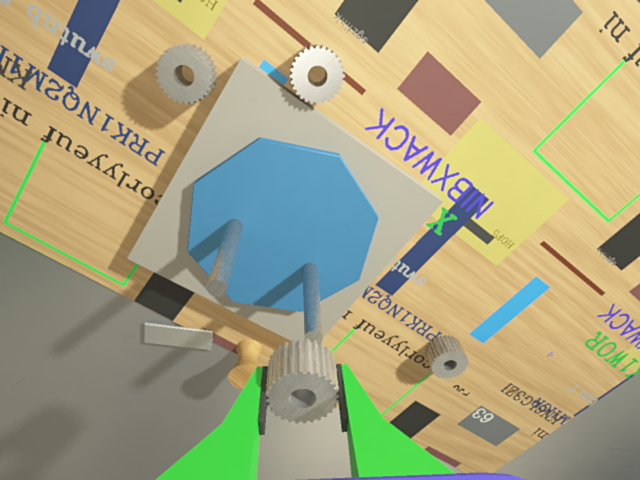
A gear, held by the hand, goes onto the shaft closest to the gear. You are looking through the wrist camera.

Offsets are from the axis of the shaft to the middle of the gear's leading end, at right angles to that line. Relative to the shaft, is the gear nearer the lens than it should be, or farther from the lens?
Nearer
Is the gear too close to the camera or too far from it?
Too close
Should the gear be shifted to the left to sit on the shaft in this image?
No
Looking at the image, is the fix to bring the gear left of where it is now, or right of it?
The fix is to bring it right.
